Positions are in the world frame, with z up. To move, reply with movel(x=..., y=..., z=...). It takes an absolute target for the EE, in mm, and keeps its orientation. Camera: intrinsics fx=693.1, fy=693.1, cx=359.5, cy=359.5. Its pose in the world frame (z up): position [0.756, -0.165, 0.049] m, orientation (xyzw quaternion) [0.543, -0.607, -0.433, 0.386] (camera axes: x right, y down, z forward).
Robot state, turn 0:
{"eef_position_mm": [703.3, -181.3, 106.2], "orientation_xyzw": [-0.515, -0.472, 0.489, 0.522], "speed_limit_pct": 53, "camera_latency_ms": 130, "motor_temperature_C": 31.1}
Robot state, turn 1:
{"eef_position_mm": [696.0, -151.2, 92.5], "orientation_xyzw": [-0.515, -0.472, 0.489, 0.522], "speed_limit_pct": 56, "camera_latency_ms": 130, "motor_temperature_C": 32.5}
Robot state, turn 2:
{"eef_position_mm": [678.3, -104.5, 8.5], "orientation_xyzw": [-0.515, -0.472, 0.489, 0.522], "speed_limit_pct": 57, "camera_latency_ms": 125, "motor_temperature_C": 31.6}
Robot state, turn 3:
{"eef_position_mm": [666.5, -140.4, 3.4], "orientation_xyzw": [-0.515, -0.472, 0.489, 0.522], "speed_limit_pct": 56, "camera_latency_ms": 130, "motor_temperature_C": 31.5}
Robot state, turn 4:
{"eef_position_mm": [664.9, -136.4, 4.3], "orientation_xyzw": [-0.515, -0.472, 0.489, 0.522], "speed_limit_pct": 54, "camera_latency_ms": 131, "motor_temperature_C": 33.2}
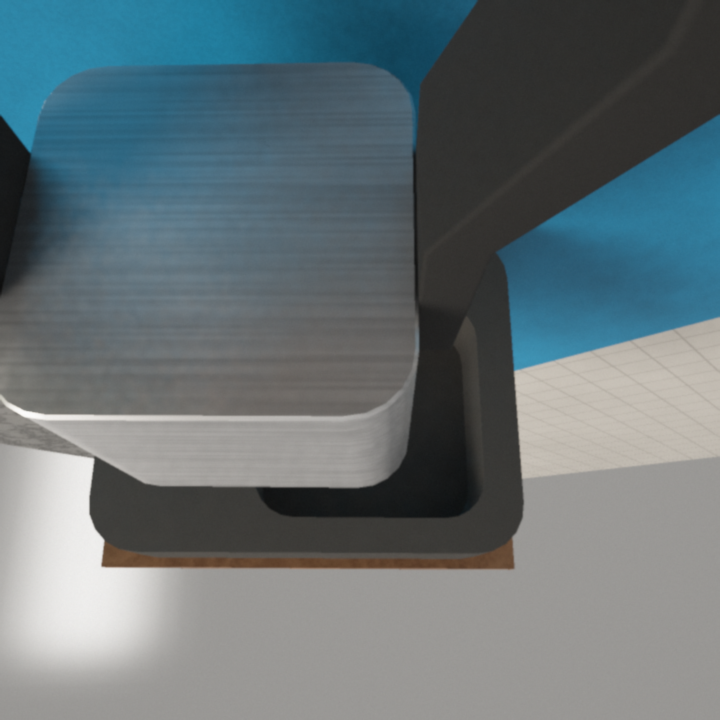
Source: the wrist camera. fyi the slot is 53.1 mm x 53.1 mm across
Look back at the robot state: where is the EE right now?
[664.9, -136.4, 4.3]
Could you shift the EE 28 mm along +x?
movel(x=692.9, y=-136.4, z=4.3)
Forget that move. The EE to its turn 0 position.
movel(x=703.3, y=-181.3, z=106.2)
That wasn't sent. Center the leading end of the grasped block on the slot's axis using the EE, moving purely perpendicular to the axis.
movel(x=661.7, y=-157.3, z=4.7)
